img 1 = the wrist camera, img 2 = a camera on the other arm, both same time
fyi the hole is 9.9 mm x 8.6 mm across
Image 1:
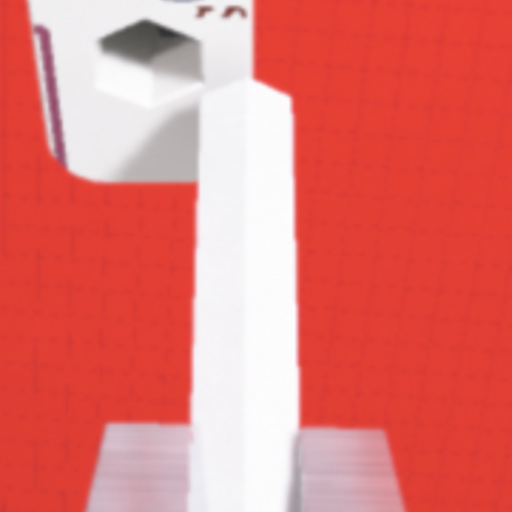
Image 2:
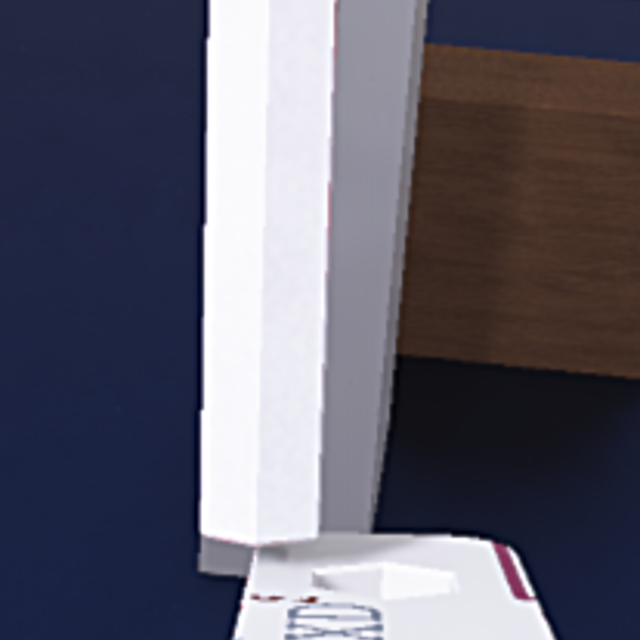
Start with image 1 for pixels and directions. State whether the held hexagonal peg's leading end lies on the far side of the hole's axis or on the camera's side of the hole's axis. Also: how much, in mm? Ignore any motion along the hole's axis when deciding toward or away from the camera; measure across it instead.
3.4 mm to the far side
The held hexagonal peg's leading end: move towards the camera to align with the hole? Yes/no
yes
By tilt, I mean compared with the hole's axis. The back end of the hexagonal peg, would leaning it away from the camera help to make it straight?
Yes
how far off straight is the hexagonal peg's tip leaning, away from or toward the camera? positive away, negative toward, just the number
+3.0°
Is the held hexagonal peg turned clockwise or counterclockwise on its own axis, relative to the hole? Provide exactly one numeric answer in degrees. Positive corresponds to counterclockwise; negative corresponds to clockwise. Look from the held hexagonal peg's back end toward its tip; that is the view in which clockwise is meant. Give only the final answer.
-2.3
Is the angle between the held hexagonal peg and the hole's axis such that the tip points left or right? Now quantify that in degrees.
0.6° right
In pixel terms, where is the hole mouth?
(148, 64)
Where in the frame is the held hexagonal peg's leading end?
(245, 112)
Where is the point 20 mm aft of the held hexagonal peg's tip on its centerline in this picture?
(244, 295)
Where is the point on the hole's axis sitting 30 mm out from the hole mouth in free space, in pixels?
(135, 362)
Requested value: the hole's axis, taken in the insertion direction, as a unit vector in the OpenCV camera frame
[0.00, -0.78, 0.62]
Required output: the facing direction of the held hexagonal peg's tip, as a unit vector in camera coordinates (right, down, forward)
[0.01, -0.75, 0.66]
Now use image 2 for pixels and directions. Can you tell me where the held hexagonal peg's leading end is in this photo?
(261, 531)
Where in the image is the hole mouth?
(384, 580)
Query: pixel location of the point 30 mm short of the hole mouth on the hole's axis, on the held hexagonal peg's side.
(401, 89)
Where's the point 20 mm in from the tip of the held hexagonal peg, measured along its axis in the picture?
(269, 219)
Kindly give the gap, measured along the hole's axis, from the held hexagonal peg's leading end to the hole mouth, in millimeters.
2.2
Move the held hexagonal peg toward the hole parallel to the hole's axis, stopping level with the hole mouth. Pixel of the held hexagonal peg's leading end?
(260, 564)
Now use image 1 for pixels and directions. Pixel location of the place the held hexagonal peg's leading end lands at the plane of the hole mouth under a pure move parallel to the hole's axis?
(244, 93)
